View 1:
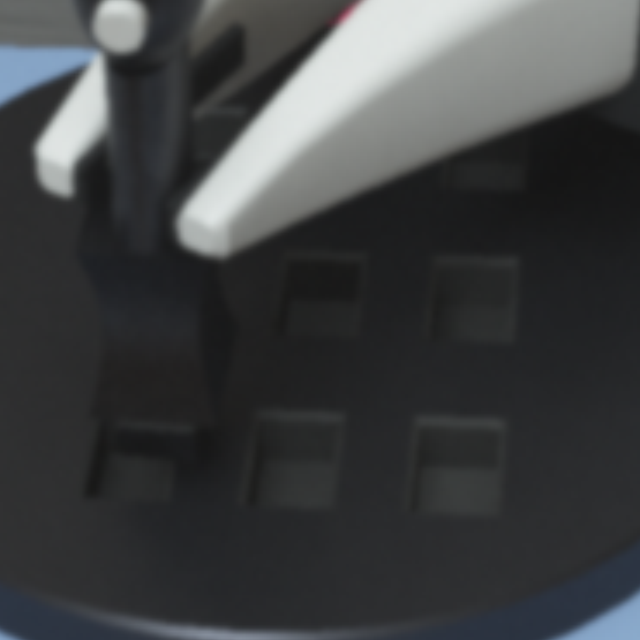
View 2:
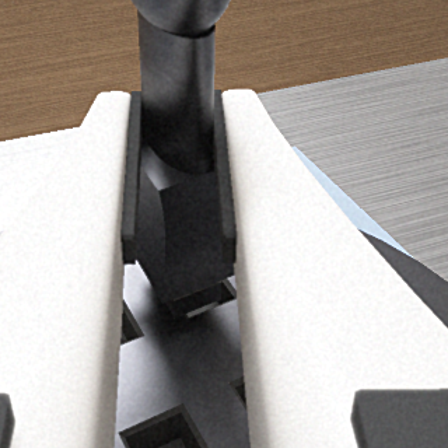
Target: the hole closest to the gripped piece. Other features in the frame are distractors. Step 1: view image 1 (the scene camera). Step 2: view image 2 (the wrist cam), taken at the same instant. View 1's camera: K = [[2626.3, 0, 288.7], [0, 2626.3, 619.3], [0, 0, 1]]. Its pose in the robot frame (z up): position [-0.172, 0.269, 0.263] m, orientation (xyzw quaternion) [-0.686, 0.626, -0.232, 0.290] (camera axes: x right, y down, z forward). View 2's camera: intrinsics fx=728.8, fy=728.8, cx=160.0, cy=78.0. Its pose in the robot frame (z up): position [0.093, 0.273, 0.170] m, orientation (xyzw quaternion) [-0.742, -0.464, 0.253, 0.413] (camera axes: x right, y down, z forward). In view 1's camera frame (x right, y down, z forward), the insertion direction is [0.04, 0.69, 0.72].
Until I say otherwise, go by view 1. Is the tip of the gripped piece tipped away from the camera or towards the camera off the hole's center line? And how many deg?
1° away
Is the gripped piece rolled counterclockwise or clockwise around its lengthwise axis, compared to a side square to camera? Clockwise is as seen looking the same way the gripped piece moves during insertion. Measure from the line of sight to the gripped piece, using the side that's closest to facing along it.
Clockwise
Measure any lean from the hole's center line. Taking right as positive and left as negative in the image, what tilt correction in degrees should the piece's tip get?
2°
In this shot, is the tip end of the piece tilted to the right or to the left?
It's tilted to the left.
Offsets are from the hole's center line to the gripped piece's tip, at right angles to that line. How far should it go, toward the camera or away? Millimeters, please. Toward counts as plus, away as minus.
+1.4 mm
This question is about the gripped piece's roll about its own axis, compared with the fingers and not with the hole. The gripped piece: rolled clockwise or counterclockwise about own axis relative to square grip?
Counterclockwise
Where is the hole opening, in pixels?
(131, 451)
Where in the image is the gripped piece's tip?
(167, 419)
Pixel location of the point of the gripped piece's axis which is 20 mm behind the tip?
(158, 266)
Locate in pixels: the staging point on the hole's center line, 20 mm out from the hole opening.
(113, 300)
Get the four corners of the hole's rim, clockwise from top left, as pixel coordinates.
(102, 407), (180, 410), (162, 497), (81, 493)
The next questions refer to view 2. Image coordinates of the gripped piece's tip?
(179, 281)
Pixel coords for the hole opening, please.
(192, 276)
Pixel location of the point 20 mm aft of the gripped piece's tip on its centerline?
(177, 182)
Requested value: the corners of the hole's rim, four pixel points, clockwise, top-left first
(151, 257), (195, 242), (235, 295), (188, 314)
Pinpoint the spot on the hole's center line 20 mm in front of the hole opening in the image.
(196, 179)
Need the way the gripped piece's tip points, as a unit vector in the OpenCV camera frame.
[0.03, 0.84, 0.54]
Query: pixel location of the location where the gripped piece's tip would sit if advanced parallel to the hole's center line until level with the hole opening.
(179, 293)
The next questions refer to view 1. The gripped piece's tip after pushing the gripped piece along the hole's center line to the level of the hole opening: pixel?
(169, 438)
